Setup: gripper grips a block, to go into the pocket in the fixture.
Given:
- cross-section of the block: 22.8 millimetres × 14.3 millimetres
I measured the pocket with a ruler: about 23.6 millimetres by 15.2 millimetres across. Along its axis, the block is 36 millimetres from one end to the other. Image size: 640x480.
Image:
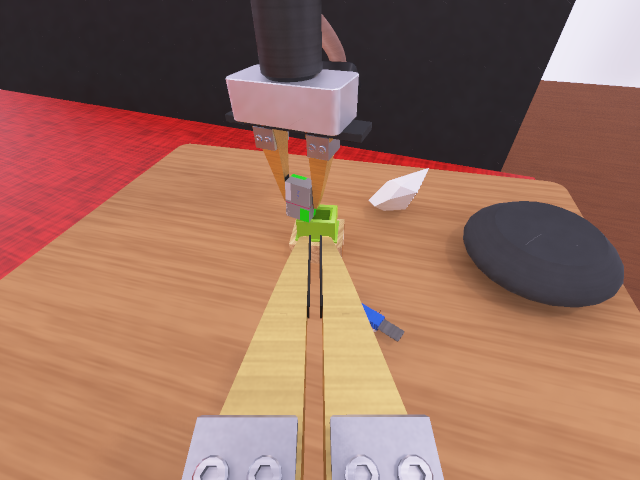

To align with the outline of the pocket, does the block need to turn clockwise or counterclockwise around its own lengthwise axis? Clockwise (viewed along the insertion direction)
counterclockwise
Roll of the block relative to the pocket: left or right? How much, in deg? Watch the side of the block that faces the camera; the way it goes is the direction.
left, 17°
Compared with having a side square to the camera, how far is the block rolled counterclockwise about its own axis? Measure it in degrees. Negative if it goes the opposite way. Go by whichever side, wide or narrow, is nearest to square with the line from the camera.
-26
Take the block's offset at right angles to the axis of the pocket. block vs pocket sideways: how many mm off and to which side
15.0 mm, left
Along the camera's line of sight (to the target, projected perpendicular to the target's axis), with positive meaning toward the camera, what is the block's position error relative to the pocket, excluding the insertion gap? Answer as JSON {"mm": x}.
{"mm": 2.5}
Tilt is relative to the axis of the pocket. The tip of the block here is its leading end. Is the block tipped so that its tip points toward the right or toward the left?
Its tip points toward the left.
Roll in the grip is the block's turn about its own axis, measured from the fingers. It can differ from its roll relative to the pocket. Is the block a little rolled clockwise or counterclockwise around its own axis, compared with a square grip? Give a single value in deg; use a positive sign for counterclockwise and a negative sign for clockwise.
0
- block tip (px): (301, 214)
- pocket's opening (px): (317, 212)
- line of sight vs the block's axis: 51°
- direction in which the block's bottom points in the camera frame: [-0.05, 0.73, 0.69]
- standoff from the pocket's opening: 1.1 mm
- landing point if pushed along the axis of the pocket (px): (301, 215)
